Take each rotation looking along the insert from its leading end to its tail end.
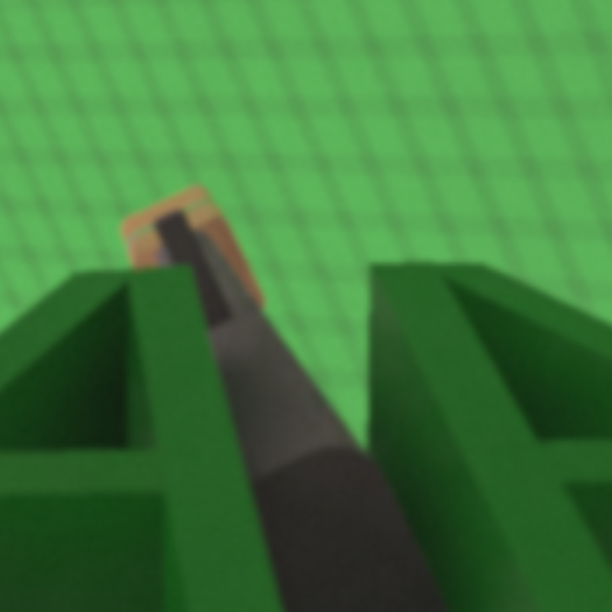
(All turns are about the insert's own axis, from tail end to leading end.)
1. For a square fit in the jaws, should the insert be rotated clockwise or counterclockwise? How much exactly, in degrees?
25 degrees counterclockwise

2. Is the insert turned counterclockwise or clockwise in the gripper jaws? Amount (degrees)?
25 degrees clockwise
